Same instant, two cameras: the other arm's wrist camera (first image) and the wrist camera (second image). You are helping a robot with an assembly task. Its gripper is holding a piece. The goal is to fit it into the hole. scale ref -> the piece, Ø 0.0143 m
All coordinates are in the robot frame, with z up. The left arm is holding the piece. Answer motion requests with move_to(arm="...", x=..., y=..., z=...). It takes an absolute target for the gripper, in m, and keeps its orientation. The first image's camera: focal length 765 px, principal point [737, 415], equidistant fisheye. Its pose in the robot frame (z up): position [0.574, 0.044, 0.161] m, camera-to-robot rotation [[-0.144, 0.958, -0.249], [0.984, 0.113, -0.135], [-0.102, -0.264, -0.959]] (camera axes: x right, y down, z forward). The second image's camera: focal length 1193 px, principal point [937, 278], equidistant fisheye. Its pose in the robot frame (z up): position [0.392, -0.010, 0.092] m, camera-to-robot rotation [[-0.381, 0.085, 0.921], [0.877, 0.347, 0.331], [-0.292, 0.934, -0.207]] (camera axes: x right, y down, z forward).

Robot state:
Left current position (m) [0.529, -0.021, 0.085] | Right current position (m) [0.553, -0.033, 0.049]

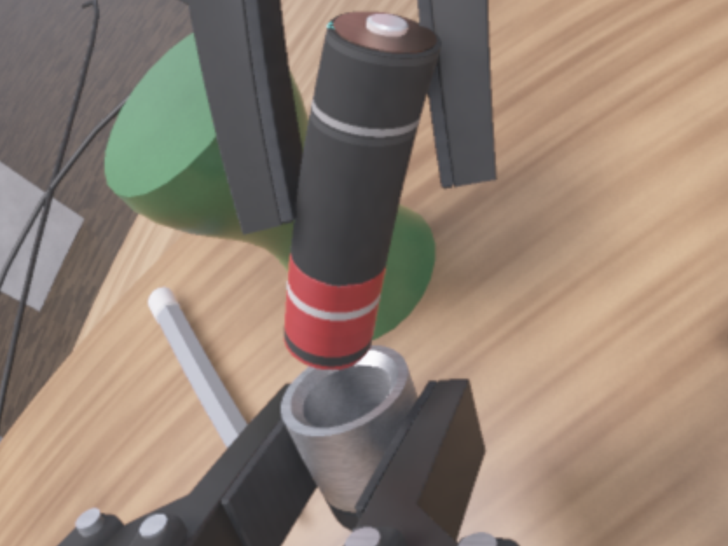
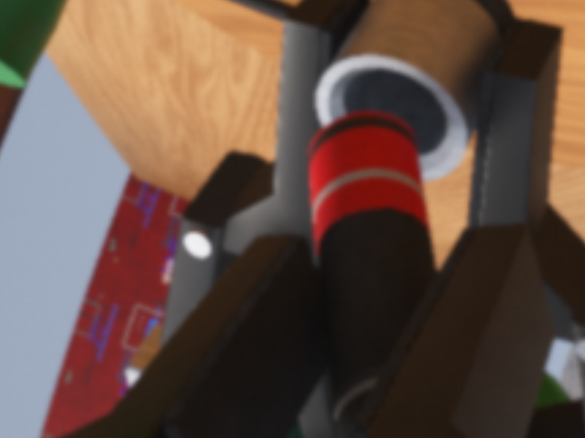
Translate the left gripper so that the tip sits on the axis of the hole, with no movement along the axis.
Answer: move_to(arm="left", x=0.531, y=-0.020, z=0.086)
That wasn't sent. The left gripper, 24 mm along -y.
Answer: move_to(arm="left", x=0.529, y=-0.045, z=0.085)
